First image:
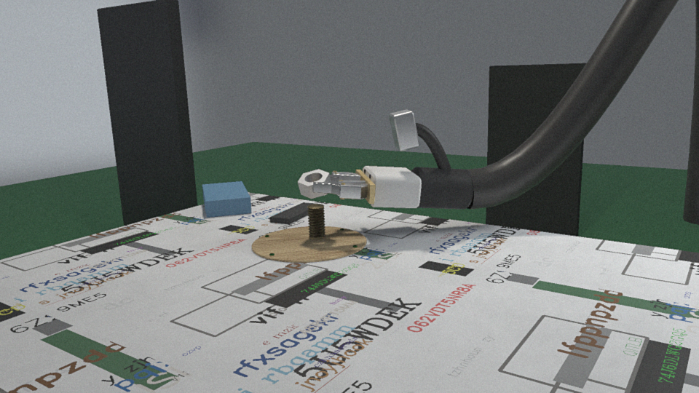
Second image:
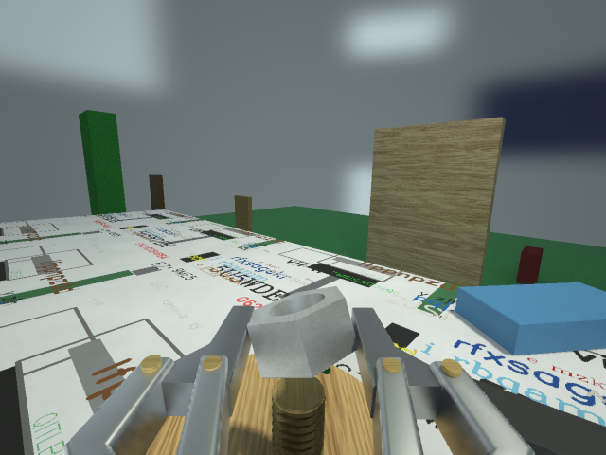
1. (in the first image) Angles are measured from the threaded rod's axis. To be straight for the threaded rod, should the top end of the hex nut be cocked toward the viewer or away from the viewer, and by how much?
Away from the viewer, 18°

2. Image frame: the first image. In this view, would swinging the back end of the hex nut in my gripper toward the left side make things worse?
Yes

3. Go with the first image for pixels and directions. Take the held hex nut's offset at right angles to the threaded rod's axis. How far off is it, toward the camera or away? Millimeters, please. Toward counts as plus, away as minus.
-3.6 mm

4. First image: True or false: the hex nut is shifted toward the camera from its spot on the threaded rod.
False

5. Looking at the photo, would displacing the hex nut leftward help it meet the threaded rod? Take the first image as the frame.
Yes
